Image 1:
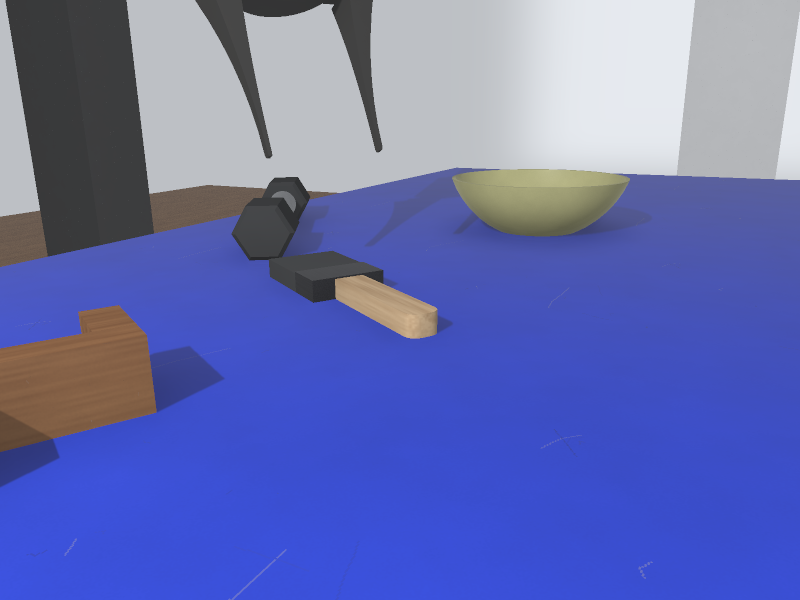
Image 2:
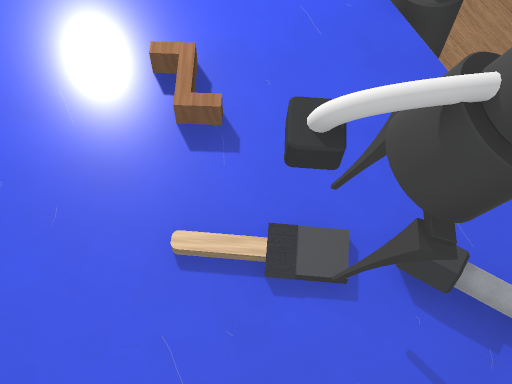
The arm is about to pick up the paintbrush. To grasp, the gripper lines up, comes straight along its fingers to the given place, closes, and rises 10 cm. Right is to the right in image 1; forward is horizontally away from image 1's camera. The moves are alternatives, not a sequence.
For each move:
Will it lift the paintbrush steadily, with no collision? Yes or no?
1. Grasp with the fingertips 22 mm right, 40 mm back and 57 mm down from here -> No
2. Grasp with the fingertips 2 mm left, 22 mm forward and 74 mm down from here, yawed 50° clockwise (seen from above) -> No
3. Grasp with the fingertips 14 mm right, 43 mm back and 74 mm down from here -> Yes
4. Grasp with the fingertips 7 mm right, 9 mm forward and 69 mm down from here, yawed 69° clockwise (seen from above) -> No
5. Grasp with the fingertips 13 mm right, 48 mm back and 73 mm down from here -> Yes
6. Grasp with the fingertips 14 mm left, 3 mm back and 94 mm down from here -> No
